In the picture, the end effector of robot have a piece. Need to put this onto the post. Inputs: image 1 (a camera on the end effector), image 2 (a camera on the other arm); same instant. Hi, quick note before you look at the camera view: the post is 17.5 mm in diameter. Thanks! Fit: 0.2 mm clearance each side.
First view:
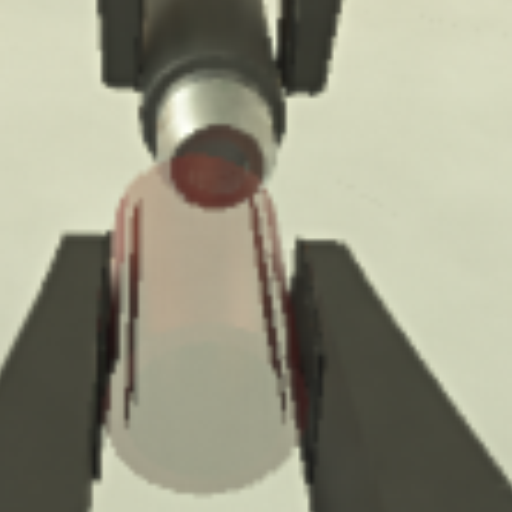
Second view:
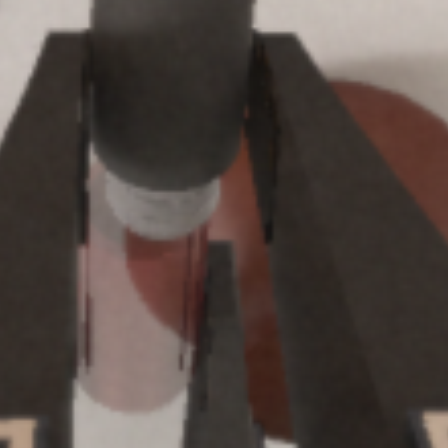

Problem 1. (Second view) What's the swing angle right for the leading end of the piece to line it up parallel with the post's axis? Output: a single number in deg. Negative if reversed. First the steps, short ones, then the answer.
Leading end at x=140, y=201
30 mm back along its center line: x=135, y=321
If it were straight, that would be at x=135, y=321
The difference has a component of 0.0 px left
At about 5.7 px/mm, that's 0.0 / 5.7 = 0.0 mm
Its back end leans asin(0.0 / 30) = 0° that way
Answer: 0
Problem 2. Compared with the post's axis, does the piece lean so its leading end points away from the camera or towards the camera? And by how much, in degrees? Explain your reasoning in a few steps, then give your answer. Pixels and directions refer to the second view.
Leading end at x=140, y=201
30 mm back along its center line: x=135, y=321
If it were straight, that would be at x=135, y=321
The difference has a component of 0.0 px towards the camera
At about 5.08 px/mm, that's 0.0 / 5.08 = 0.0 mm
Its back end leans asin(0.0 / 30) = 0° that way
Answer: 0 deg
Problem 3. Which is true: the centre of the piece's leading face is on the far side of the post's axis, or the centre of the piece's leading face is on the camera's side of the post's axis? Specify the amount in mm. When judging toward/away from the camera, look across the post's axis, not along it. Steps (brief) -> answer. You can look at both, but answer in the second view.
The second view: leading end at x=140, y=201, post at x=162, y=204
The first view: leading end at x=195, y=227, post at x=218, y=167
Let g be the gap along the axis, d the offset away from the second view's camera, and s the offset to the right in the second view
s ≈ -3.4 mm
In the second view it looks -0.2 mm out along the axis: 0.66 g - 0.75 d - 0.01 s = -0.2
In the first view it looks 7.8 mm out along the axis: 0.48 g + 0.88 d + 0.07 s = 7.8
Solving: g = 6.2 mm, d = 5.8 mm
Answer: 5.8 mm to the far side
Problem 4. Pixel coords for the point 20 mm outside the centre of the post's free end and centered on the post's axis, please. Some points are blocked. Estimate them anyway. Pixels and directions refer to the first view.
x=225, y=243
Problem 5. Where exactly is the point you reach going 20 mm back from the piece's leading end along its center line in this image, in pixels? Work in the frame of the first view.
x=200, y=311
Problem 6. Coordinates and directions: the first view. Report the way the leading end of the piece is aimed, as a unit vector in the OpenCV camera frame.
[-0.04, -0.30, 0.95]
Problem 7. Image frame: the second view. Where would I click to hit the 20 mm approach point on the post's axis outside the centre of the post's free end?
x=157, y=289
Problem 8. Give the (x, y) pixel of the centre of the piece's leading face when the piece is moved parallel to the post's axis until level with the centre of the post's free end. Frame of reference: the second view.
x=141, y=174
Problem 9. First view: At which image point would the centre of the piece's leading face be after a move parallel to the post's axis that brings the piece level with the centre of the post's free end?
x=194, y=204
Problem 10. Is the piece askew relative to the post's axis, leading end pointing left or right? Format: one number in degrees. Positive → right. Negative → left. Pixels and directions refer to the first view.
0
